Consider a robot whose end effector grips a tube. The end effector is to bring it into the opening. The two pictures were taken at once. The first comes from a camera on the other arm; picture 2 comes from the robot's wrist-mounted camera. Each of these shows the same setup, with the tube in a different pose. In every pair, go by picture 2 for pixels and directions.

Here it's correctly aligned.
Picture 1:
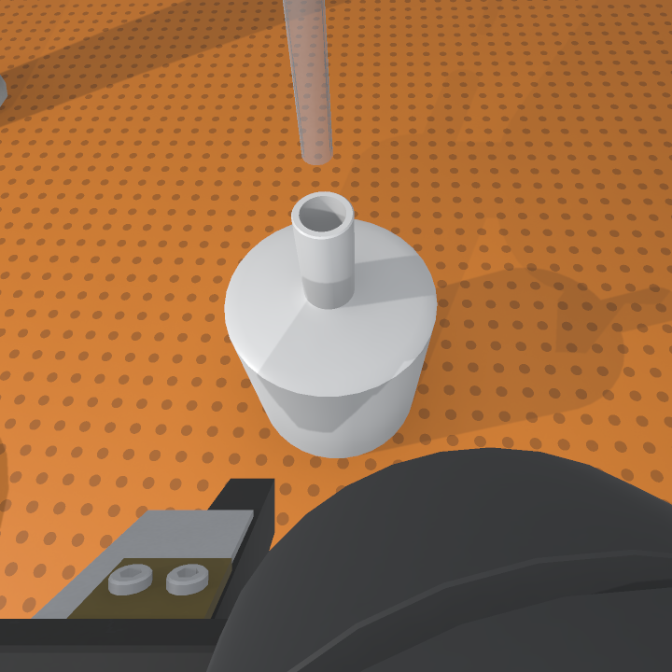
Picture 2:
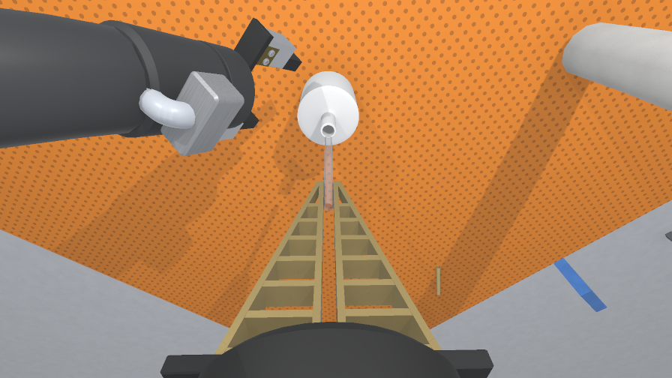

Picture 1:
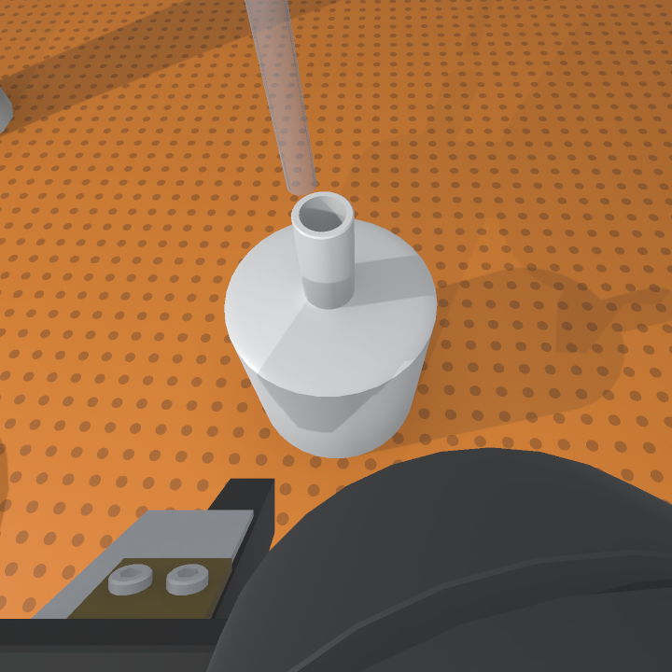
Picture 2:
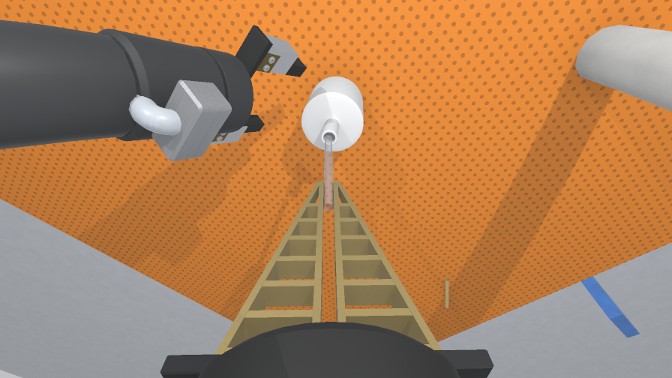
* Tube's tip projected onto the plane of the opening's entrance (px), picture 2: (329, 133)
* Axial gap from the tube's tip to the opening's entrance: 11.7 mm
